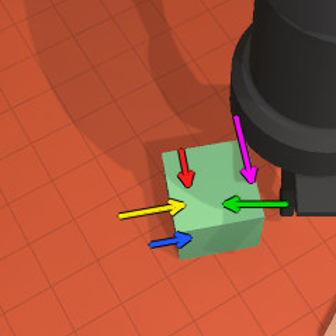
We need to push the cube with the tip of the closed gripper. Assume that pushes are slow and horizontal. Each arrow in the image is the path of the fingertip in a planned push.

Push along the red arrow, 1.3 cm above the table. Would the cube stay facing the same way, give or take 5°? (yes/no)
no
